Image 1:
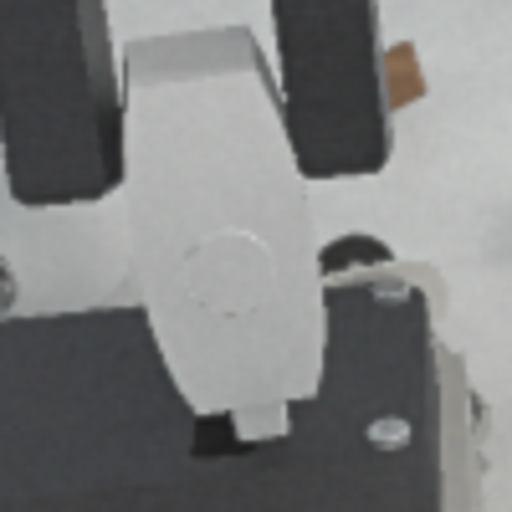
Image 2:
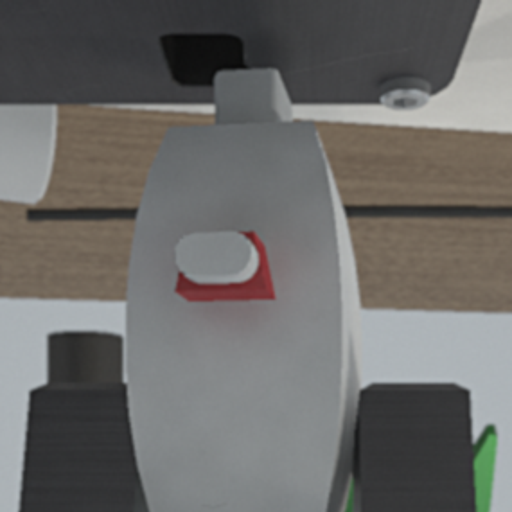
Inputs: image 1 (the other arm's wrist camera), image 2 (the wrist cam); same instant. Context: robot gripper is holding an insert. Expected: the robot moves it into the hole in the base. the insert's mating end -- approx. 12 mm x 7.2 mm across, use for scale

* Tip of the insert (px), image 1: (261, 417)
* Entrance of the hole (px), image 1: (225, 430)
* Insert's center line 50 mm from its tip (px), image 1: (194, 80)
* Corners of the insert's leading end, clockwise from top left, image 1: (234, 402), (282, 394), (289, 433), (239, 442)
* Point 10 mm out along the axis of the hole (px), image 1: (213, 369)
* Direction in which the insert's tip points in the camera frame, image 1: [0.06, 0.83, 0.55]
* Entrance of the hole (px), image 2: (205, 62)
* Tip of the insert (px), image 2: (255, 90)
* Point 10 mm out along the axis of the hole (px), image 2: (205, 150)
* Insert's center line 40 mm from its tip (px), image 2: (255, 438)
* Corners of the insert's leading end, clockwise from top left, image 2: (215, 71), (276, 68), (292, 108), (236, 110)
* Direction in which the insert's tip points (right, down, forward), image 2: [0.00, -1.00, -0.01]
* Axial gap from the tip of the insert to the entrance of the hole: 2.5 mm
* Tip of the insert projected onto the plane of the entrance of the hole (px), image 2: (255, 69)
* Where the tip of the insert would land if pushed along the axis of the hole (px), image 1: (264, 433)
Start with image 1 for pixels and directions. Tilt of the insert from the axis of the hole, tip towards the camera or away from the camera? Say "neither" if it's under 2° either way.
neither
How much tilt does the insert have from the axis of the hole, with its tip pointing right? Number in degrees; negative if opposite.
0.0
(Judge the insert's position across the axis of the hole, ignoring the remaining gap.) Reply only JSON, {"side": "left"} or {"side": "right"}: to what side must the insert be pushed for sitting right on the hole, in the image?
{"side": "left"}
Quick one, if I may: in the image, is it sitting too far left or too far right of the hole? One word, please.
right
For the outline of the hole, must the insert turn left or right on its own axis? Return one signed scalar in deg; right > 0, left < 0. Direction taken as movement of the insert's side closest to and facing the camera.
-7.6
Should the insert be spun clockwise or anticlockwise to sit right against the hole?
clockwise
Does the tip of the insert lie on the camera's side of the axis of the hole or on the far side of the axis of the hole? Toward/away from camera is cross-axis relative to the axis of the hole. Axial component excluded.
Camera's side
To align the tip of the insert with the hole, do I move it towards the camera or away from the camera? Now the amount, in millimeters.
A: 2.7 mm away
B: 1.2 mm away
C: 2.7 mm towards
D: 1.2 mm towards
A
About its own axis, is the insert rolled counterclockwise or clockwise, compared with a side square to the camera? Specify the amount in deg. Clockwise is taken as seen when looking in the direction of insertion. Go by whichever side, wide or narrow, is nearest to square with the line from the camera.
Hard to tell from this view: somewhere between 8.0° clockwise and 20.0° counterclockwise. I'd look again from closer, or from another side.
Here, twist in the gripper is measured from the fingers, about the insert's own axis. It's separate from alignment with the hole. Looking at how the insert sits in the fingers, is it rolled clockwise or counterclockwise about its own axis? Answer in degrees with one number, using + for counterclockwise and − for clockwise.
7.6
